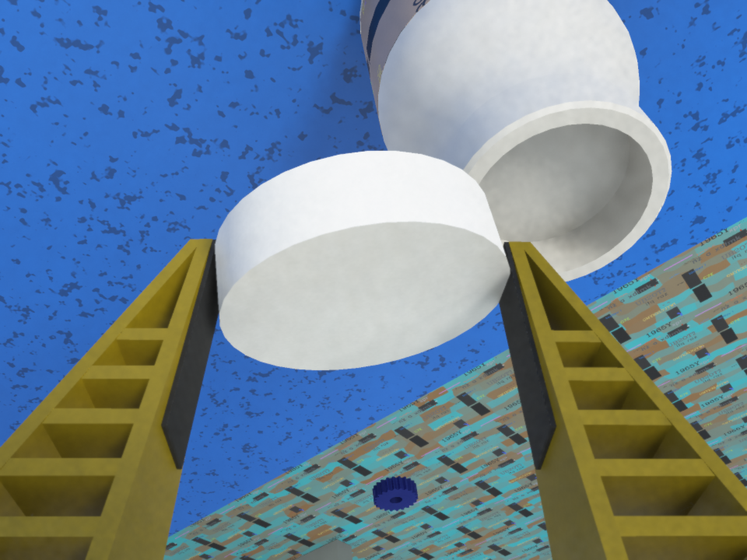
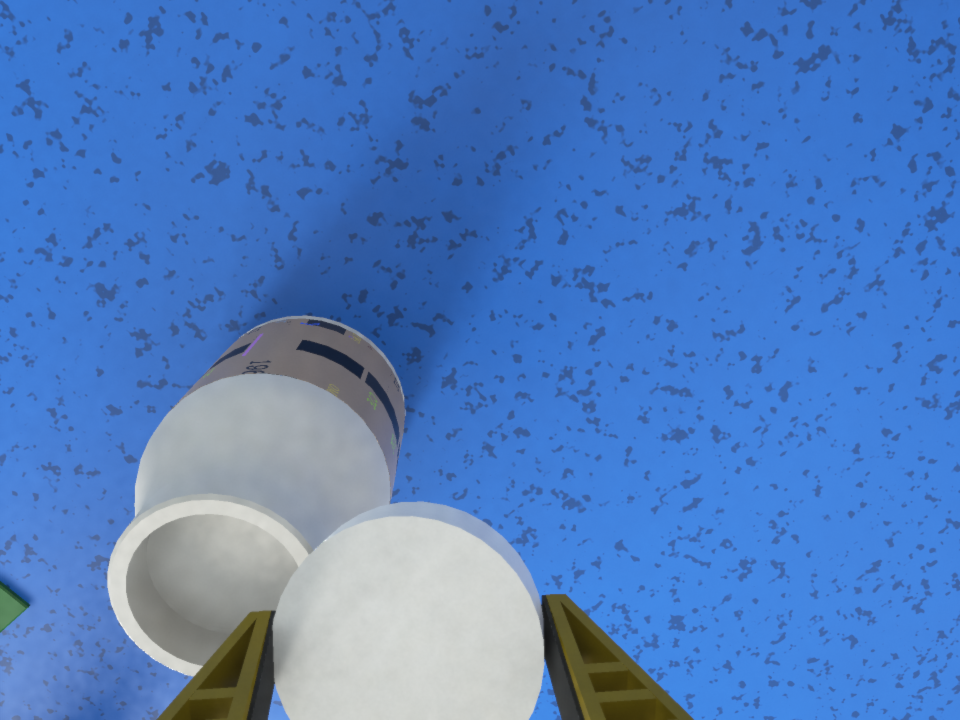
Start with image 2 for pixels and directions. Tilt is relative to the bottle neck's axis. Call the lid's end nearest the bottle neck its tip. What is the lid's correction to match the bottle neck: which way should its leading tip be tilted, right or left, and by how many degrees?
Left, 10 degrees

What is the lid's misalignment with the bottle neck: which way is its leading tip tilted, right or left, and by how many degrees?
Right, 10 degrees

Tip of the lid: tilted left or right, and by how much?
Right by 10°

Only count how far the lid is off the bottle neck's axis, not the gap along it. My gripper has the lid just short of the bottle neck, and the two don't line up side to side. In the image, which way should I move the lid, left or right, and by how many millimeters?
Left, 42.2 mm

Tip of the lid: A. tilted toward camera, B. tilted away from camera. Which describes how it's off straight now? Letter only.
B

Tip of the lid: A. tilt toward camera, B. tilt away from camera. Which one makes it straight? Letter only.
A
